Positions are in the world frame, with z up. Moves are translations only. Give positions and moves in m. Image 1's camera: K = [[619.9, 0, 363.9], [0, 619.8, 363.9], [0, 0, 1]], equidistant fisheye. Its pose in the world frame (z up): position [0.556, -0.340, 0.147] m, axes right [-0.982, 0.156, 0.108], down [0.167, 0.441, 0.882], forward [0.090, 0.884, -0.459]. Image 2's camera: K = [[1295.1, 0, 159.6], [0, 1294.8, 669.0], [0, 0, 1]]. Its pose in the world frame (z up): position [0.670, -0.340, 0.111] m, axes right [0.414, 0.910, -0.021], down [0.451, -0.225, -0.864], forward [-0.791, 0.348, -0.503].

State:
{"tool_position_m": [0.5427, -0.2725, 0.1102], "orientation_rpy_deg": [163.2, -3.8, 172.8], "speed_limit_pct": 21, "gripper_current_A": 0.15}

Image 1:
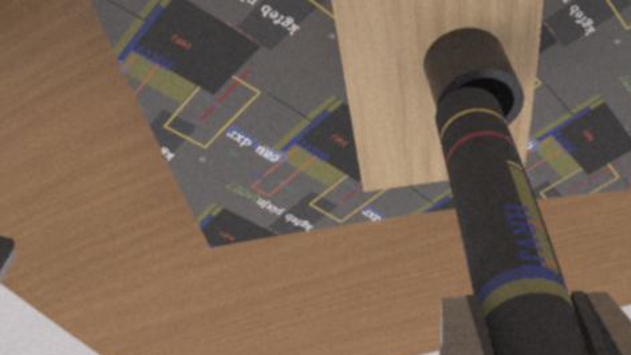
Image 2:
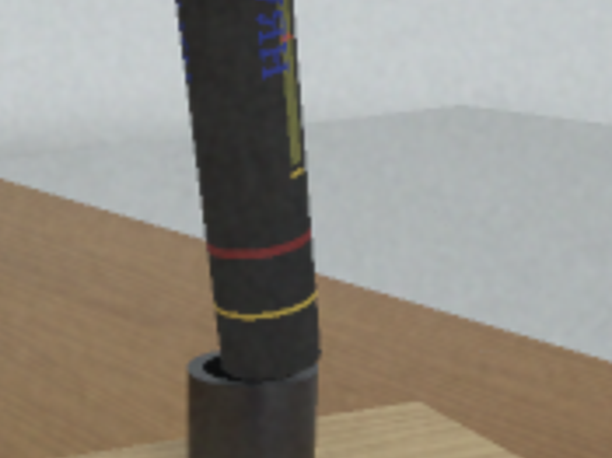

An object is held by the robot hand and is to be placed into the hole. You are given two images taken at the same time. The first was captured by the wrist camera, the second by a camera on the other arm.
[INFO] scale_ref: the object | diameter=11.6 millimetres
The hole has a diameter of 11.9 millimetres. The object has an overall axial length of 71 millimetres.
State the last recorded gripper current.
0.15 A
